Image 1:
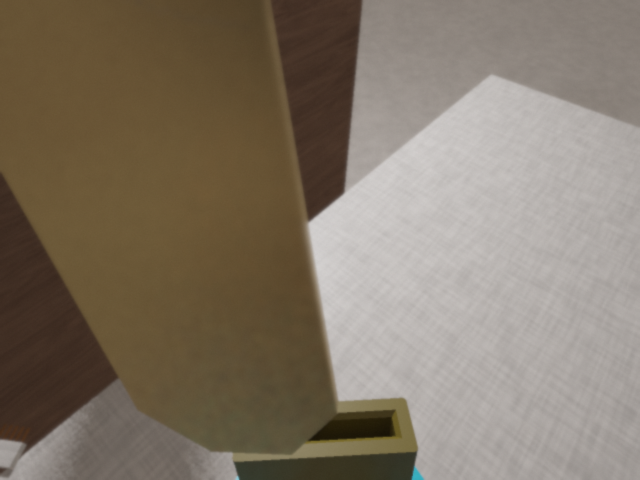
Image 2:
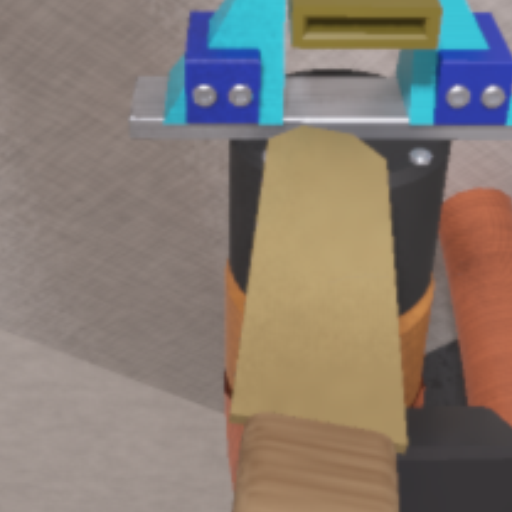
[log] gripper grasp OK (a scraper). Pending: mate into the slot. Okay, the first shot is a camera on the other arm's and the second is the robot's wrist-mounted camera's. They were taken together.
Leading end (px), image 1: (251, 450)
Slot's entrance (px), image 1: (323, 427)
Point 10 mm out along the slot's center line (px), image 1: (321, 391)
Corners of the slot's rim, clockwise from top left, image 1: (254, 421), (392, 414), (396, 433), (252, 441)
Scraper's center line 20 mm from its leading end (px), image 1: (202, 319)
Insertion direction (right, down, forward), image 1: [0.05, 0.83, 0.56]
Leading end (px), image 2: (327, 131)
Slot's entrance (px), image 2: (366, 28)
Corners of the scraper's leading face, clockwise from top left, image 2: (302, 125), (352, 134), (351, 137), (302, 128)
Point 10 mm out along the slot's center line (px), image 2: (372, 52)
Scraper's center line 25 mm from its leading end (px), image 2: (325, 205)
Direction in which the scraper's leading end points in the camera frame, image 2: [0.08, -0.48, 0.88]
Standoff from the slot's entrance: 18 mm
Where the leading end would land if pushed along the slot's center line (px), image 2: (320, 82)
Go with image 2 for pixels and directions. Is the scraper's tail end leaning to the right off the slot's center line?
No
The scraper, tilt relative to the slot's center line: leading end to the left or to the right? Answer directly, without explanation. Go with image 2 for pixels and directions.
Right
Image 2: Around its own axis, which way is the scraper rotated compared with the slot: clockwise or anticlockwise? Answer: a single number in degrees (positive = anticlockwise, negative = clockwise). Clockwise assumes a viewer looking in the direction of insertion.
-8
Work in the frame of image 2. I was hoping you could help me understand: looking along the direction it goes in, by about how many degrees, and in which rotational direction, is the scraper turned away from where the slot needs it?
8° clockwise
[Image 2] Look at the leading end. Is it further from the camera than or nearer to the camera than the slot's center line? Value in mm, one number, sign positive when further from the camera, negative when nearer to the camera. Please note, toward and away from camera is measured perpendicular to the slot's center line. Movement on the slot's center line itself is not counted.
10
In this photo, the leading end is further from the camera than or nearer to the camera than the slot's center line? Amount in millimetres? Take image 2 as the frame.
10 mm further
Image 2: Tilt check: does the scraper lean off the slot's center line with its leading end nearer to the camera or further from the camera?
Further
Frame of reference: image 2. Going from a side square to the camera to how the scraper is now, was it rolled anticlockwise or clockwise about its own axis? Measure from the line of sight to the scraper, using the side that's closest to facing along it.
Clockwise
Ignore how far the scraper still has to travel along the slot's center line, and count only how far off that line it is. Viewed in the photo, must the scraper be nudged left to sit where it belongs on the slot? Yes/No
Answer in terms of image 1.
No
